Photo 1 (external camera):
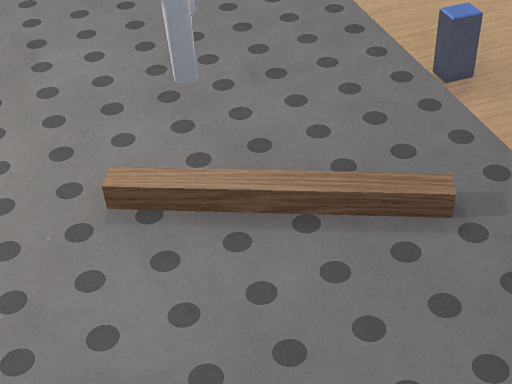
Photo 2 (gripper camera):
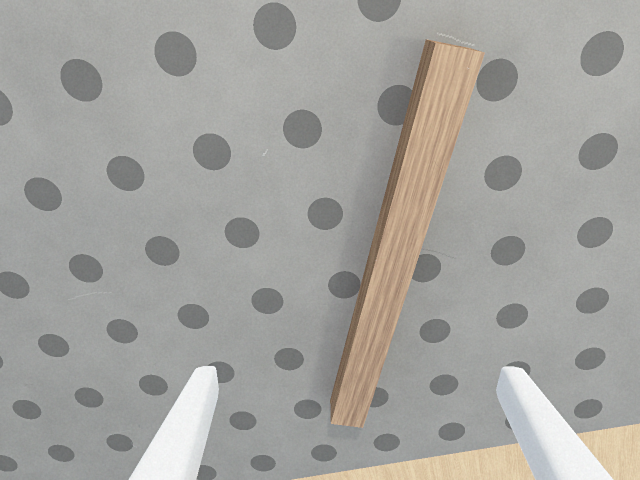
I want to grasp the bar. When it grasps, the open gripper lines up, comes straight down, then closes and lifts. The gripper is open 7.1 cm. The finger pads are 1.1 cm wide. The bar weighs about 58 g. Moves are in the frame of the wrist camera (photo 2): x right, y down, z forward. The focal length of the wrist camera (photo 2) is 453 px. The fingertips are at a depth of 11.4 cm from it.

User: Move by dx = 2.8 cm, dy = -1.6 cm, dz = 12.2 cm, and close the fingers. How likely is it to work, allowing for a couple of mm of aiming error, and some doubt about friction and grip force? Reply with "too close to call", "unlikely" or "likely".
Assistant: unlikely
